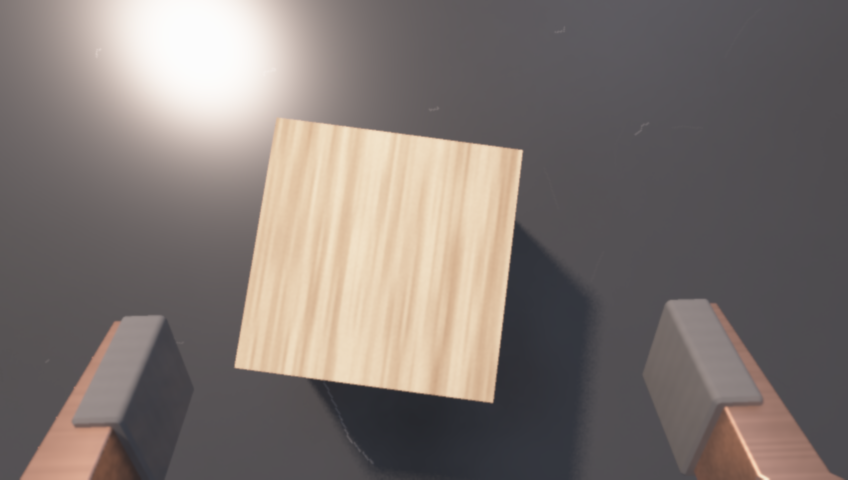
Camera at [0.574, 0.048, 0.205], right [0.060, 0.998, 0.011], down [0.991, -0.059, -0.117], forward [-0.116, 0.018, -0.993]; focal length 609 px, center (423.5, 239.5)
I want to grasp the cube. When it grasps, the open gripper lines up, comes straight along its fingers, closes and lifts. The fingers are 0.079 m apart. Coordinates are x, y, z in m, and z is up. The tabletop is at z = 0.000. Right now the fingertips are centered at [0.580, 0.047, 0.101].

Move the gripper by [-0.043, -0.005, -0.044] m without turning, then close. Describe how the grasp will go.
It's held firmly, and lifts cleanly.
